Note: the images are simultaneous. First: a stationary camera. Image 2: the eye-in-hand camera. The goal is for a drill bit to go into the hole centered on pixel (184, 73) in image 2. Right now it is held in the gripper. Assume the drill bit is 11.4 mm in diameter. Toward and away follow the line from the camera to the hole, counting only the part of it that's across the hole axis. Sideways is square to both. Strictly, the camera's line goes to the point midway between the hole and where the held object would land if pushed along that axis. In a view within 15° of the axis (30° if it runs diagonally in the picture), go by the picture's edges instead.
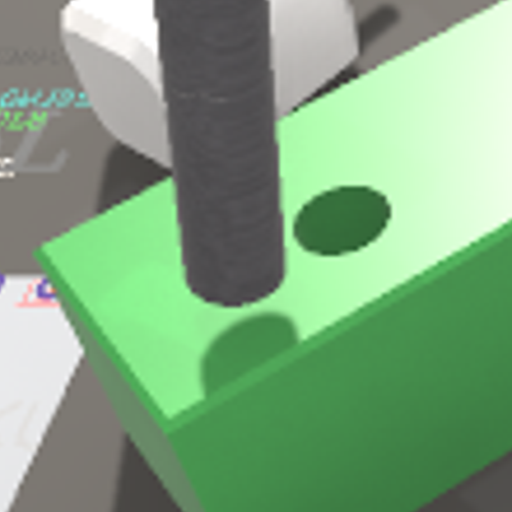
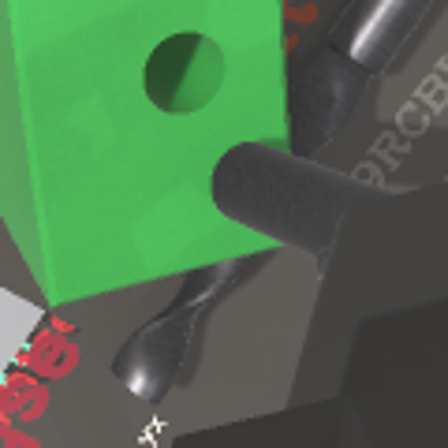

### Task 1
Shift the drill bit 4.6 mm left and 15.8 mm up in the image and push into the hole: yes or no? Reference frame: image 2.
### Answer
No. Swing the drill bit's tail end 8.0° left and 10.0° down in the image, pivoting on its leading end. Then make that move, and guide it straight in.
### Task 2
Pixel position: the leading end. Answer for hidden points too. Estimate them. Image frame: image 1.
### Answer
(236, 276)
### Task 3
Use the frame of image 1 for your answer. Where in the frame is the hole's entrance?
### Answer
(341, 219)
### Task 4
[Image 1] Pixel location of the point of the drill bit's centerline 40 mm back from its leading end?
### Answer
(212, 11)
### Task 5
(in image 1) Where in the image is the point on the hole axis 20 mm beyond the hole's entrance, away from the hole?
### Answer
(297, 99)
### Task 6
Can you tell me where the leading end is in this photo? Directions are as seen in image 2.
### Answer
(243, 180)
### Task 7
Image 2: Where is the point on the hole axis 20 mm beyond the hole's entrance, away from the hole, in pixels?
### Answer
(234, 125)
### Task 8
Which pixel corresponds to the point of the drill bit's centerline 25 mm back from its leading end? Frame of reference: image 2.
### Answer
(332, 217)
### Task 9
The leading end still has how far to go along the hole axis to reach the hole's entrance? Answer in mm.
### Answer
5.6 mm
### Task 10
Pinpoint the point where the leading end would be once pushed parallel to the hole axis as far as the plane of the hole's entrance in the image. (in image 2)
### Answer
(229, 165)
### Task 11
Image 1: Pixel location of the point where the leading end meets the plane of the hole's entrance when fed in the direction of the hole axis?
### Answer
(249, 309)
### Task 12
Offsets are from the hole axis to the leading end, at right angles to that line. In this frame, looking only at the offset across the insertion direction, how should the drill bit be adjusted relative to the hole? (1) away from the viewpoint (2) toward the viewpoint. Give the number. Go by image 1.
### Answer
1
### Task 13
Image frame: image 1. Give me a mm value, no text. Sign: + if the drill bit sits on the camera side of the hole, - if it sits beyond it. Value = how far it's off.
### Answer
9.0
